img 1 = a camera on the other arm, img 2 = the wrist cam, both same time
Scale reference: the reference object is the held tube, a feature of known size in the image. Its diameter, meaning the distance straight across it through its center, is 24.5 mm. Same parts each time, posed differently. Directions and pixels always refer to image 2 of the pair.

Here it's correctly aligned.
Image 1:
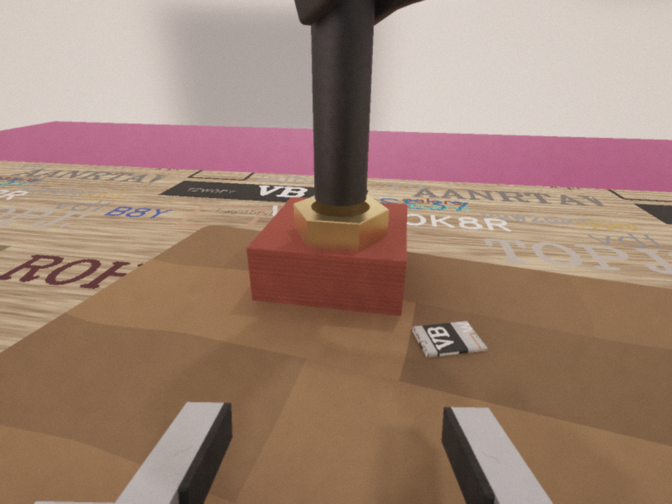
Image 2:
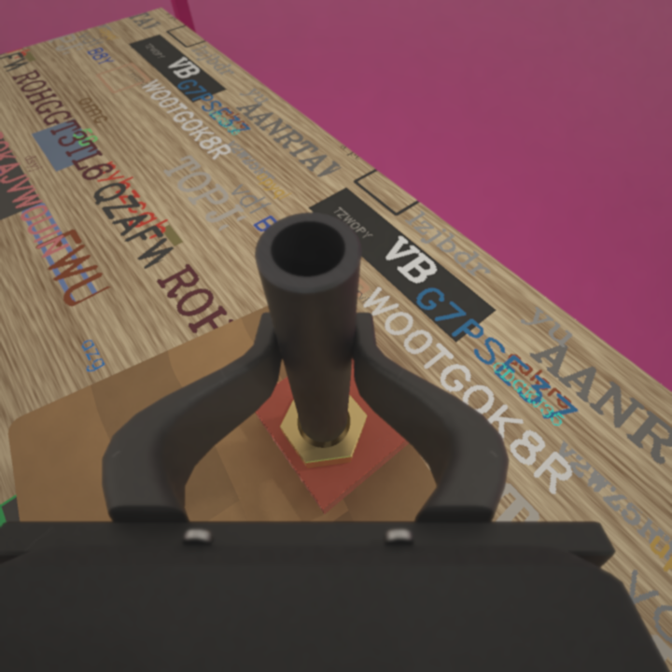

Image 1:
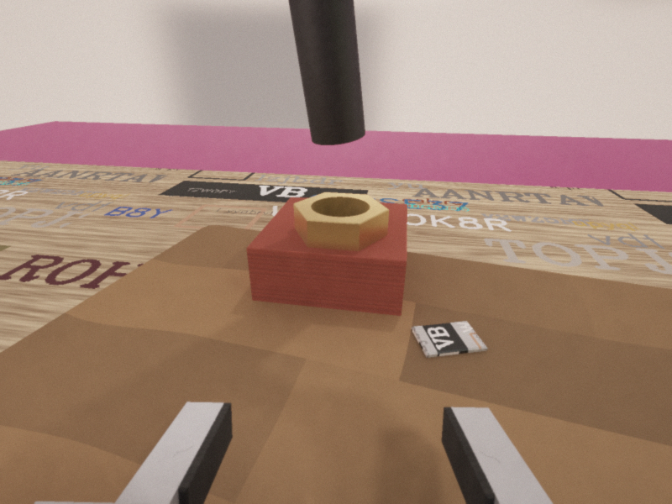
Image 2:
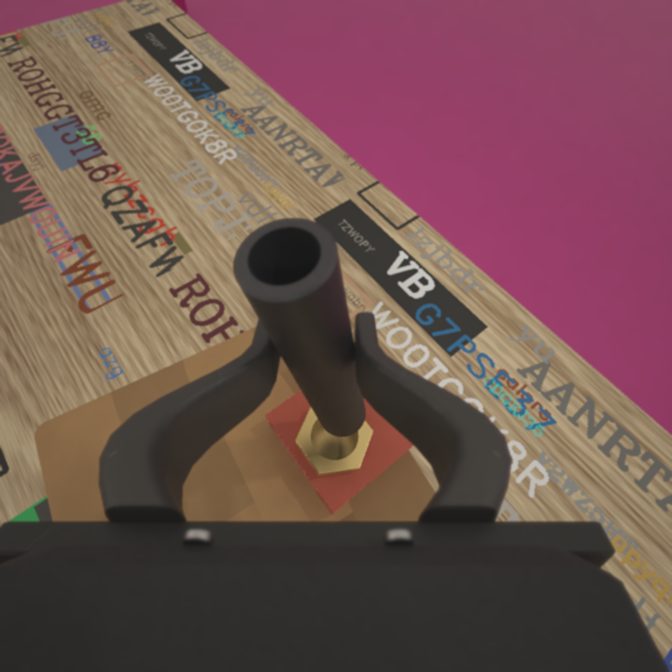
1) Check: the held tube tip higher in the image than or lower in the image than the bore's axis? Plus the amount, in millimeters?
higher, 4.5 mm

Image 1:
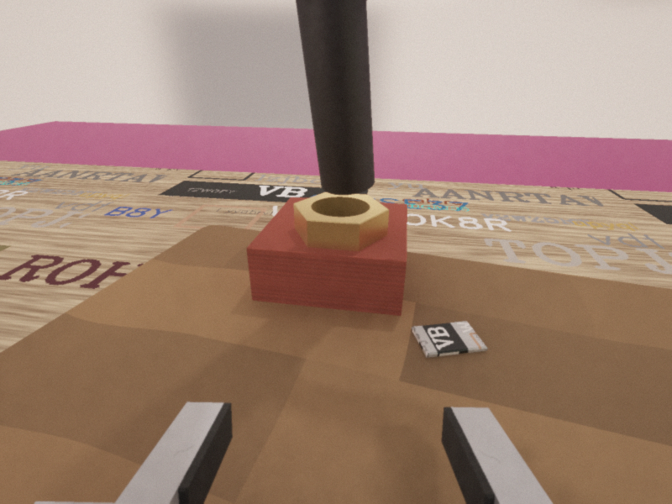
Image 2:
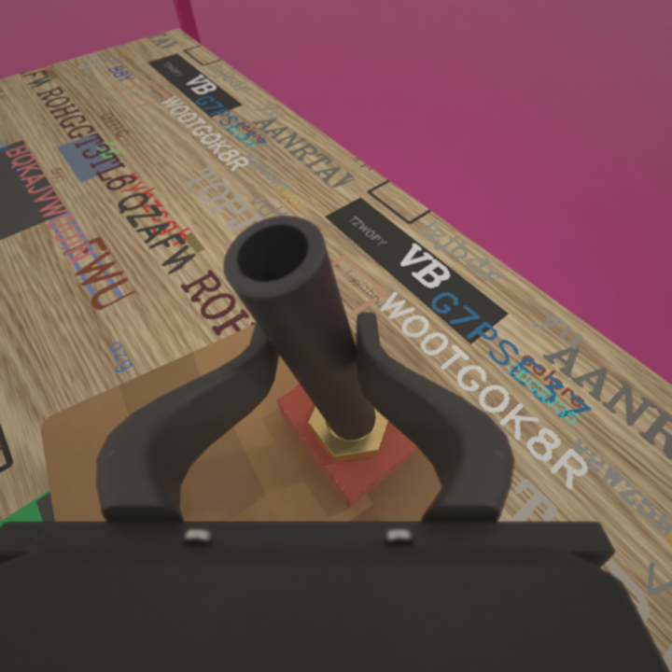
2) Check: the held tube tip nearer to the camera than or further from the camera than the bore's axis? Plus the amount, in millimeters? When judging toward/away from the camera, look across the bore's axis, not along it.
nearer, 4.4 mm

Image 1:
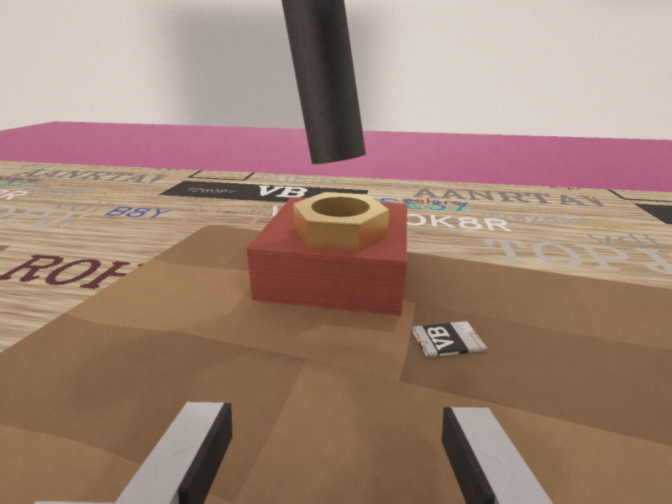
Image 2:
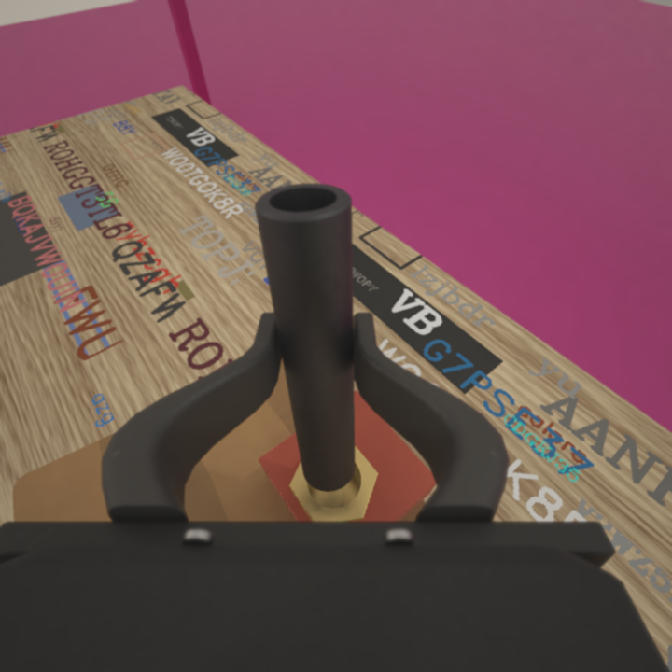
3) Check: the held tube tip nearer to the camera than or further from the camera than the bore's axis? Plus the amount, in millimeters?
nearer, 0.6 mm

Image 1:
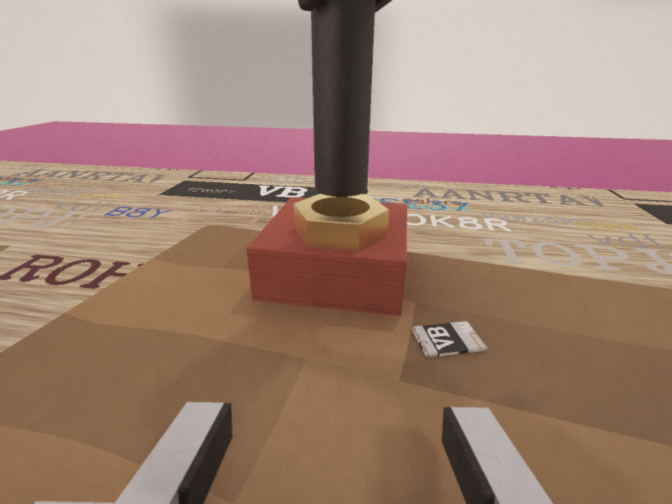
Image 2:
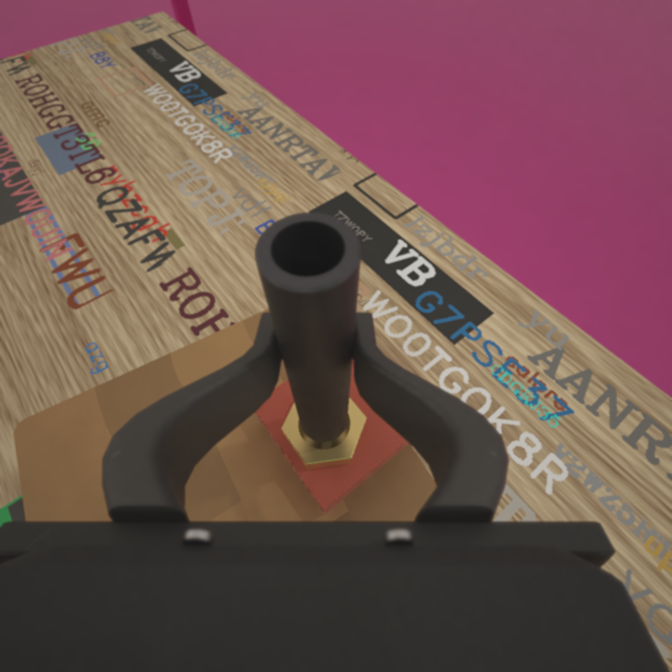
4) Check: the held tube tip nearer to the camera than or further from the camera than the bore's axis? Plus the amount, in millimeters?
nearer, 0.3 mm
